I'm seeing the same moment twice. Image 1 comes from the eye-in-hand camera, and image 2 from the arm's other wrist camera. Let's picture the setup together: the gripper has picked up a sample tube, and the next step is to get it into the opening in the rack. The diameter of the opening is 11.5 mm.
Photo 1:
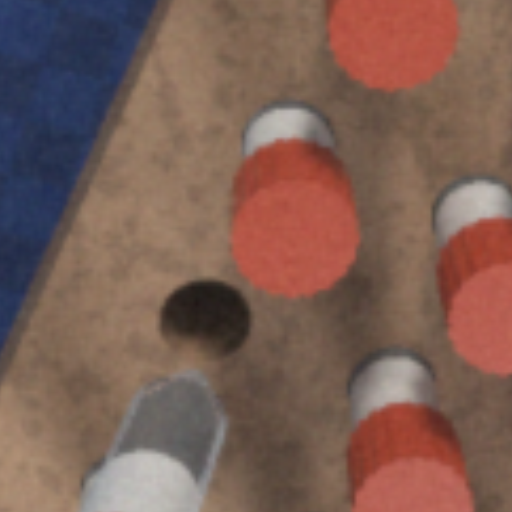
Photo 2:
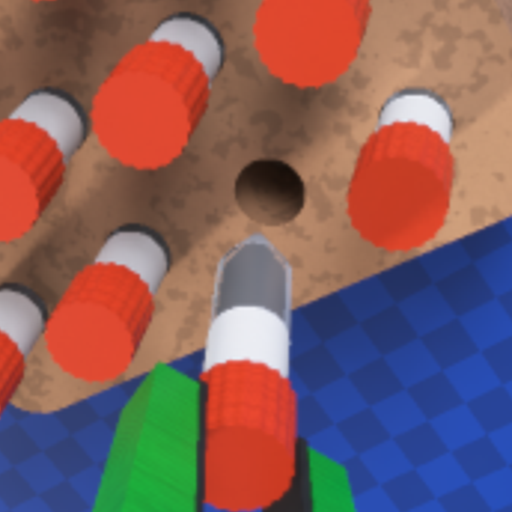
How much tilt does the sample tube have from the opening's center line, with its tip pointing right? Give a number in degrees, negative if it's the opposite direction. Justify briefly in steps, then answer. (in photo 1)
Tip at [192, 379]
20 mm back along its center line: [158, 467]
If it were straight, that would be at [188, 466]
The difference has a component of 29.6 px left
At about 9.63 px/mm, that's 29.6 / 9.63 = 3.1 mm
Its rear end leans asin(3.1 / 20) = 9° that way, so its tip points right
Answer: 9
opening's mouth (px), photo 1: [205, 321]
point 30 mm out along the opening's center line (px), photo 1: [200, 439]
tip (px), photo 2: [257, 241]
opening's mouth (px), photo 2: [269, 192]
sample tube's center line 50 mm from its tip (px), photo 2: [238, 450]
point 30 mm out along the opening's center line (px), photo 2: [234, 277]
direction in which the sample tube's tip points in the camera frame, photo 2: [0.06, -0.63, 0.77]
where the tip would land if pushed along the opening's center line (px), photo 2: [274, 198]
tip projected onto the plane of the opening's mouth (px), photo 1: [196, 320]
